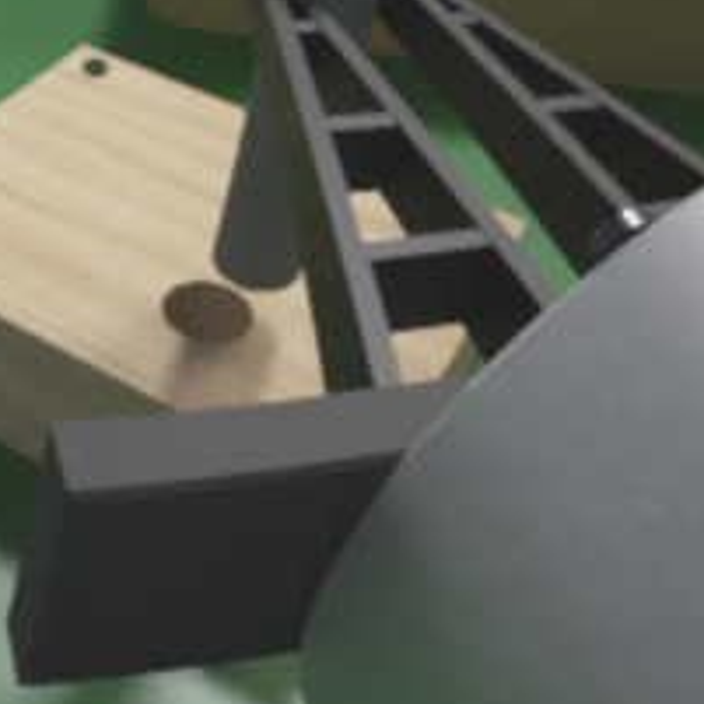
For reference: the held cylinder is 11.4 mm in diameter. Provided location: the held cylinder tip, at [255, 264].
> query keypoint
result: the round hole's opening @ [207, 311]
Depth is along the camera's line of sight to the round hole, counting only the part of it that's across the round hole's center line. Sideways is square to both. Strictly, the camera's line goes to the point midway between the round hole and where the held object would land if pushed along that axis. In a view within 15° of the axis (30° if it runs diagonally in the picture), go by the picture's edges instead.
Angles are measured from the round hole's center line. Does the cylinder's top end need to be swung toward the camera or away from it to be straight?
The top end needs to be swung away from the camera.
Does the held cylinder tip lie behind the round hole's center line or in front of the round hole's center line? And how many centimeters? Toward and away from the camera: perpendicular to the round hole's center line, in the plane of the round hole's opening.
Behind, 0.2 cm
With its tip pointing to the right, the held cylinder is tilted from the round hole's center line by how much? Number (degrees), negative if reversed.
-1
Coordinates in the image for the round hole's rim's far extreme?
[216, 282]
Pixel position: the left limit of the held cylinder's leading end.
[215, 255]
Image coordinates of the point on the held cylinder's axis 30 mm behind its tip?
[310, 57]
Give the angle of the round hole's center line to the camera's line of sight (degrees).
50 deg
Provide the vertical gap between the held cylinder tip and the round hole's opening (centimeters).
0.7 cm
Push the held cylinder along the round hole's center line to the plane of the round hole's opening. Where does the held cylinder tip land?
[243, 307]
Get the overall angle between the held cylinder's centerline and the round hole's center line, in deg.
2 deg
